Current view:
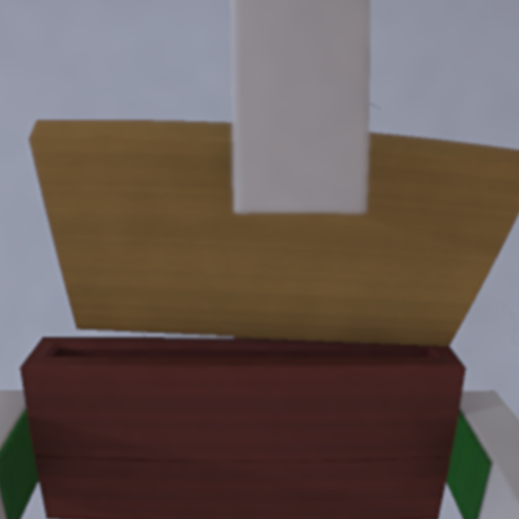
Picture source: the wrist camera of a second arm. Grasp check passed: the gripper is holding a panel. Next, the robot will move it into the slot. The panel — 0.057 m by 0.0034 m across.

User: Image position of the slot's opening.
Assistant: (242, 350)
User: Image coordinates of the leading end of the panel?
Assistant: (266, 329)
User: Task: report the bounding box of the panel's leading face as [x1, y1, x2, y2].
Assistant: [76, 312, 449, 346]
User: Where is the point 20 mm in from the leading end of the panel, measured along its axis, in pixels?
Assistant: (280, 237)
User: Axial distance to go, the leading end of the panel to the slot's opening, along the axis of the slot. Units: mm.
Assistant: 2.4 mm
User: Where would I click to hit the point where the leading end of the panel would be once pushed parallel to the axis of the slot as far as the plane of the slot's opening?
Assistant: (266, 344)
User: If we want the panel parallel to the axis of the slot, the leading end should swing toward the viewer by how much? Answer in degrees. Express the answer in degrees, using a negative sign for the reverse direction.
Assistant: 33
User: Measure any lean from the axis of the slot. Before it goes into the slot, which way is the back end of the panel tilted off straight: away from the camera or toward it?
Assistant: The back end is tilted 33° toward the camera.
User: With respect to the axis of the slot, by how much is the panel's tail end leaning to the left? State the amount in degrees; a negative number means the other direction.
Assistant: -4
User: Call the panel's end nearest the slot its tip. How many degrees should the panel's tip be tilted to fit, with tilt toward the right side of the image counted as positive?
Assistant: 4°
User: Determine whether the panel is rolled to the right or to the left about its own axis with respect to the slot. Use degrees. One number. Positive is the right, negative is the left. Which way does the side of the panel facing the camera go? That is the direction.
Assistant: 0
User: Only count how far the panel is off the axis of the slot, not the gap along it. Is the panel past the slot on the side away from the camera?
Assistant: Yes
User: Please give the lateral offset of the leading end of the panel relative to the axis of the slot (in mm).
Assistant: 4.2 mm
